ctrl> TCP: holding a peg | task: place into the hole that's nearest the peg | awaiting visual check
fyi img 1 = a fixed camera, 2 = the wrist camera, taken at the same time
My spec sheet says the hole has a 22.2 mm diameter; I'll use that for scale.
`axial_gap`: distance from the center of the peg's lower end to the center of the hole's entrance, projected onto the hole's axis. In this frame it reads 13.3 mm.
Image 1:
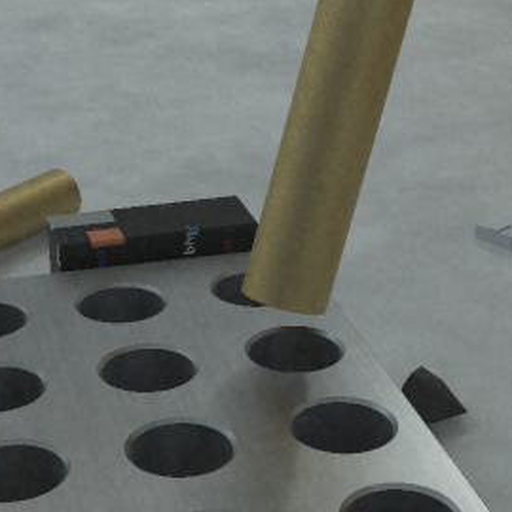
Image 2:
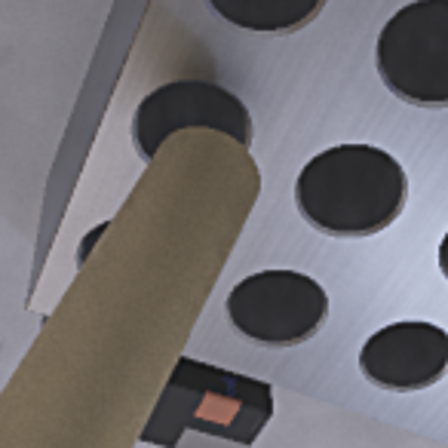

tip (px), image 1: (283, 300)
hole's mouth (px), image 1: (294, 348)
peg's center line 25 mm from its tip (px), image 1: (311, 198)
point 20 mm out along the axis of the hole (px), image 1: (296, 273)
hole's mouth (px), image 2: (191, 132)
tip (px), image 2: (207, 173)
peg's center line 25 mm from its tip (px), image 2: (163, 252)
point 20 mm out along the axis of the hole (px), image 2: (194, 188)
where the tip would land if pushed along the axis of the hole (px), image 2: (205, 137)
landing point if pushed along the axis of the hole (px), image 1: (282, 349)

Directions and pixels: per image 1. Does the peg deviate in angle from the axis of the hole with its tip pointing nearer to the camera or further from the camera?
nearer

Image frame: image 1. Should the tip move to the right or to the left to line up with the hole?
right

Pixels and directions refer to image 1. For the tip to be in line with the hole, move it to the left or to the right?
right

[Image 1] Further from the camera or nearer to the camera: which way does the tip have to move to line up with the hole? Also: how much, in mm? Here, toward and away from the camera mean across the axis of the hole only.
further, 1 mm

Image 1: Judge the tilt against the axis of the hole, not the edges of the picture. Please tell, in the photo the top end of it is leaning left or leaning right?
right

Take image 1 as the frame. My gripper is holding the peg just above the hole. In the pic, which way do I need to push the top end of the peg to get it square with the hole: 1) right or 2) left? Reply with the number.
2
